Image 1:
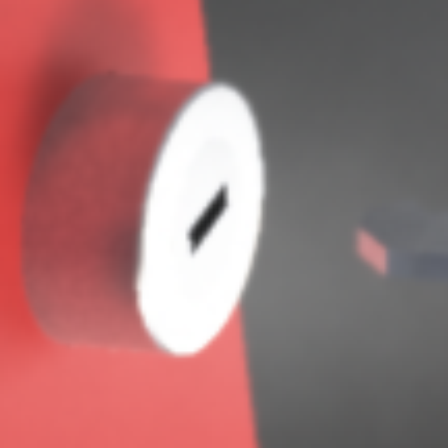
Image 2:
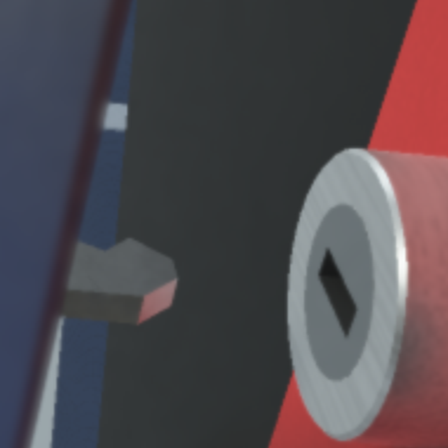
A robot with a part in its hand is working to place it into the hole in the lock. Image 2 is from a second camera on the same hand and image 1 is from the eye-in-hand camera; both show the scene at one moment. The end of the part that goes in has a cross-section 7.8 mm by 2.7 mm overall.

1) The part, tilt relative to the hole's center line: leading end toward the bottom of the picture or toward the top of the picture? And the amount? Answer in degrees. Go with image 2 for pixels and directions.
Up, 1°
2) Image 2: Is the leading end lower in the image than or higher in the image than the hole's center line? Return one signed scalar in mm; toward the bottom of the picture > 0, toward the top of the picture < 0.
0.6
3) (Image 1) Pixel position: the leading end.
x=363, y=232
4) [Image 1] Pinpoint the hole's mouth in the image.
x=208, y=218
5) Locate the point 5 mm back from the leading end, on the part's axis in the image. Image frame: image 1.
x=423, y=237
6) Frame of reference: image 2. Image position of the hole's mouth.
x=337, y=291
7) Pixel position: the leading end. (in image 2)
x=171, y=282
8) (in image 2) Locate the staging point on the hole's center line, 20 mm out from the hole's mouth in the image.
x=83, y=266
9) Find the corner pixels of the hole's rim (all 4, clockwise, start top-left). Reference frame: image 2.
x=328, y=246, x=358, y=309, x=347, y=339, x=318, y=275
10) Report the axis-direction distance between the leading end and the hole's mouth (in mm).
13.0 mm
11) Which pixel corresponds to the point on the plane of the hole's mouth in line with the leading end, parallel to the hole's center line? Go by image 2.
x=337, y=299
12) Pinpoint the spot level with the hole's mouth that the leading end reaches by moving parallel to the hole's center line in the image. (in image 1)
x=205, y=216
